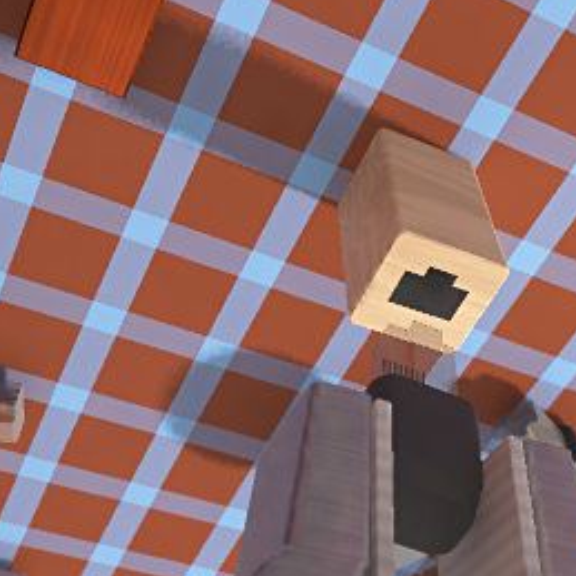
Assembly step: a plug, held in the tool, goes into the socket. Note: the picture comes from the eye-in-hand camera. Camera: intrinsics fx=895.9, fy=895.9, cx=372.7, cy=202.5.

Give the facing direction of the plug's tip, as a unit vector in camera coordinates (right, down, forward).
[0.03, -0.50, 0.87]

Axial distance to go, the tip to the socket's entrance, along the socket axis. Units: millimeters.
9.0 mm

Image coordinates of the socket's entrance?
(428, 296)

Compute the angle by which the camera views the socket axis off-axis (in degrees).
39.5°

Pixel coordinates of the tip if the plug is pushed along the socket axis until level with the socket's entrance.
(406, 313)

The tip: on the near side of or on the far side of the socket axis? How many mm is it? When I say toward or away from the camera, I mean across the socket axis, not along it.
Far side, 2.7 mm

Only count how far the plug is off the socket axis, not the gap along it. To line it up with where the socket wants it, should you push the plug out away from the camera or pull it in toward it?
Pull in

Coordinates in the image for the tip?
(412, 349)

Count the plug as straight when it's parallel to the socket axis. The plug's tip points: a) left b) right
b

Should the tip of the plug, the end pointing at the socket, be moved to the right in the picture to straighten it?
No

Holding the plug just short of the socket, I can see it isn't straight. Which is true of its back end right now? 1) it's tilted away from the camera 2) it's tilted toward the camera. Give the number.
2

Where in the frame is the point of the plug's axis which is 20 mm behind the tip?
(414, 439)

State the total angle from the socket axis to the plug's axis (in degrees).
6.9°

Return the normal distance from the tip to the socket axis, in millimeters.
5.0 mm
